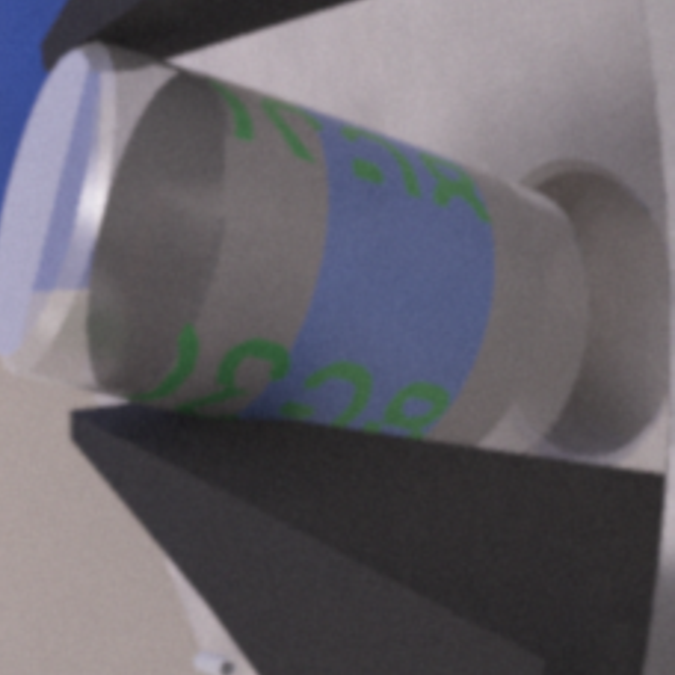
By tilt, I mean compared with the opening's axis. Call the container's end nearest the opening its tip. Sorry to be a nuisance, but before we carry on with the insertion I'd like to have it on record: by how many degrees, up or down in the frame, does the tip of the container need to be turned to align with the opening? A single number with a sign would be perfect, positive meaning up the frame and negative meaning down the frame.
+18°
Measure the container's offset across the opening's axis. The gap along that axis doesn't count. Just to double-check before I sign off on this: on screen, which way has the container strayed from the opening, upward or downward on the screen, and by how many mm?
Downward, 1.1 mm
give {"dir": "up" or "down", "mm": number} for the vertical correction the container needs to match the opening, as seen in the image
{"dir": "up", "mm": 1.1}
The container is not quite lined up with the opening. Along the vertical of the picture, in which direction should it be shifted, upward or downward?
Upward
